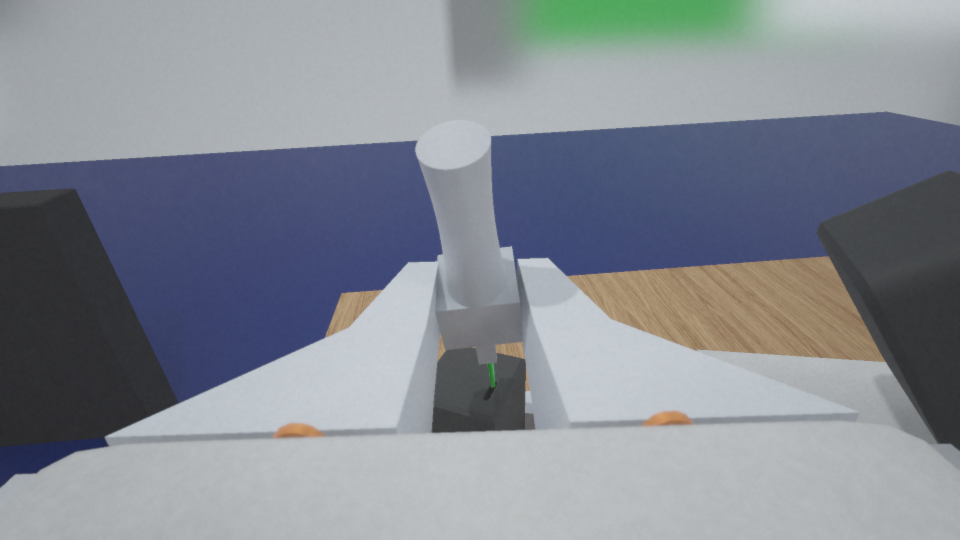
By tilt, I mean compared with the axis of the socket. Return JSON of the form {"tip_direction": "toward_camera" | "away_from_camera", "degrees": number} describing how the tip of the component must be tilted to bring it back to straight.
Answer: {"tip_direction": "toward_camera", "degrees": 15}
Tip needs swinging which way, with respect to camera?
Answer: Toward the camera.
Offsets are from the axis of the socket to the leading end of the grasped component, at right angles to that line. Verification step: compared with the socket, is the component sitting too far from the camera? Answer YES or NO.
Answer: YES
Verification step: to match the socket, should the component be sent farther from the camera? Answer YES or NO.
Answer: NO
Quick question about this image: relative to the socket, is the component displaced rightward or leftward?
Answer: It's displaced rightward.
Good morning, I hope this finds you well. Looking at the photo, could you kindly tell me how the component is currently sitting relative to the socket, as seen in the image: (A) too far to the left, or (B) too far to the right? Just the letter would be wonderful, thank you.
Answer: B
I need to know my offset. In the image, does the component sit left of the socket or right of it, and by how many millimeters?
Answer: Right of it, 0.7 mm
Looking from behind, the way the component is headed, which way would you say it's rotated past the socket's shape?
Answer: Counterclockwise.
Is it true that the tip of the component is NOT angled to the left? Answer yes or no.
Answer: yes
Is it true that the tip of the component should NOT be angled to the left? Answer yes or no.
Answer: no
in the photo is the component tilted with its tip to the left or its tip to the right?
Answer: right
